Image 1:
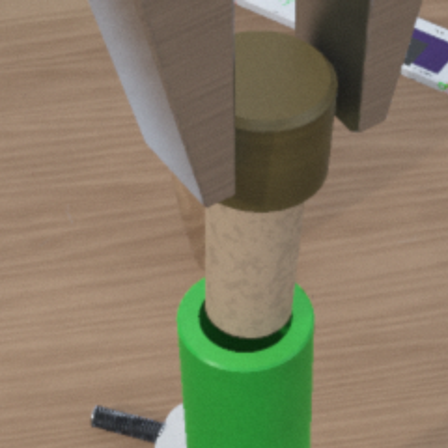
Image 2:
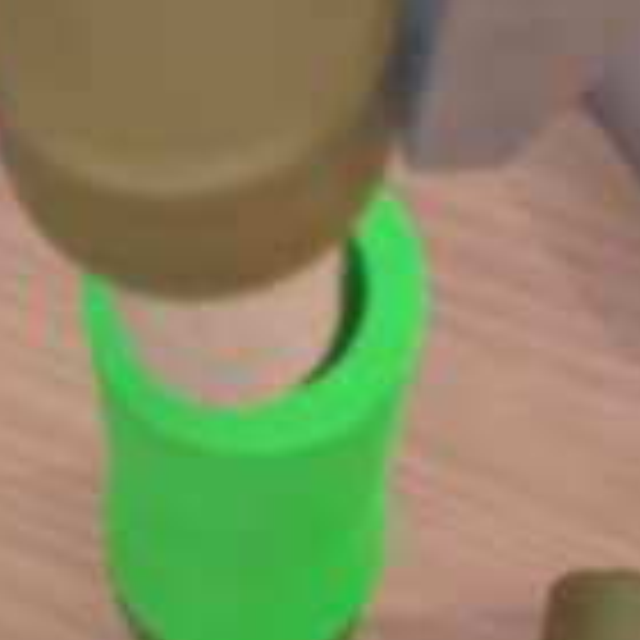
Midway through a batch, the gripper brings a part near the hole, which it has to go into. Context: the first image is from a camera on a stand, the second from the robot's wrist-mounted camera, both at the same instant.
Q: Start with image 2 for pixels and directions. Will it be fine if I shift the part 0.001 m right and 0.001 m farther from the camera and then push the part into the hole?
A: No. Swing the part's upper end 3° right, pivoting on its tip. Then make that move, and guide it straight in.
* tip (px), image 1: (248, 304)
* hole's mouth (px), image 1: (245, 316)
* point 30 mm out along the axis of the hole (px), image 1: (242, 170)
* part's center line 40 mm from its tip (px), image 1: (261, 97)
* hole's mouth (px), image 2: (251, 284)
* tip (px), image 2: (228, 302)
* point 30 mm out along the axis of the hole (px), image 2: (258, 89)
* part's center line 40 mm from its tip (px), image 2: (180, 15)
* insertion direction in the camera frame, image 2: [0.05, 0.35, 0.93]
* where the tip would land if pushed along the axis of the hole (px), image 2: (228, 305)
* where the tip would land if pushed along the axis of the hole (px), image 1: (248, 306)

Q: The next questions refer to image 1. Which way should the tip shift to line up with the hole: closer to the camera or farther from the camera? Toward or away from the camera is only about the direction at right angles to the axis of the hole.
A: closer

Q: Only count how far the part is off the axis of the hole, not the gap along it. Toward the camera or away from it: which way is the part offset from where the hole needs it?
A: Away

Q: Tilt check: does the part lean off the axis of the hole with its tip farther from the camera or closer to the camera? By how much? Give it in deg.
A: closer, 1°
